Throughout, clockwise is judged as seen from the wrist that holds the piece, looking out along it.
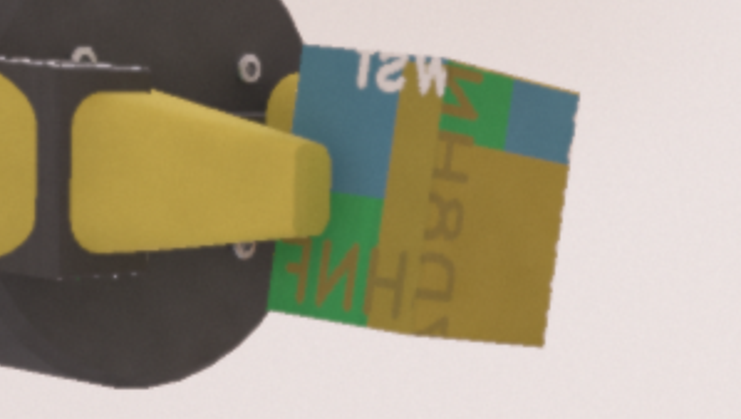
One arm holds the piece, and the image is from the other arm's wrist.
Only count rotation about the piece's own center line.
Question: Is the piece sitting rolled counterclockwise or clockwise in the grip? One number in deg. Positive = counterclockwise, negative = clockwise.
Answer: 8.0

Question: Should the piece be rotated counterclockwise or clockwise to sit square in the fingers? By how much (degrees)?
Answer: Clockwise, 8.0°
